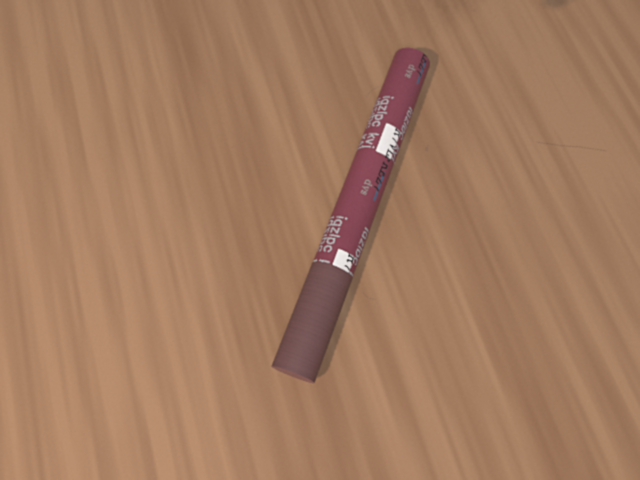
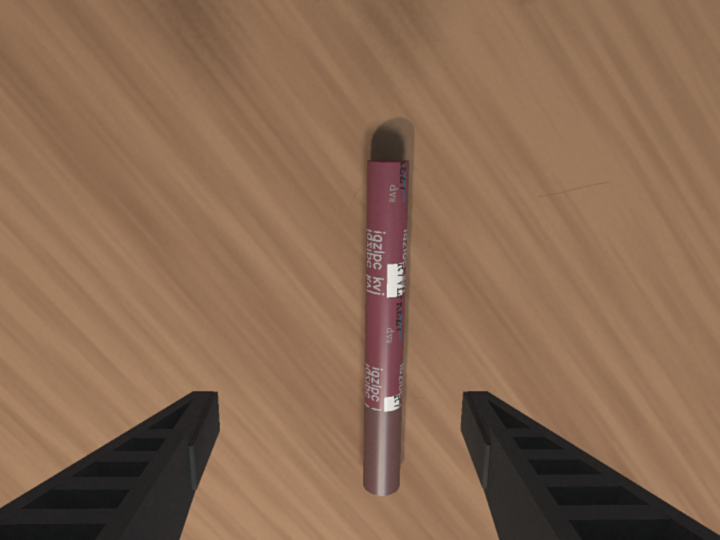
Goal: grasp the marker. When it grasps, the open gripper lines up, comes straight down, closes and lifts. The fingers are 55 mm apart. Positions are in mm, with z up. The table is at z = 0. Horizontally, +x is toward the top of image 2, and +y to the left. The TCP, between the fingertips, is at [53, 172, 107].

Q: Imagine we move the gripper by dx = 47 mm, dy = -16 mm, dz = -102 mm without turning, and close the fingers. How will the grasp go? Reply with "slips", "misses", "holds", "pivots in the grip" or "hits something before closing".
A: holds
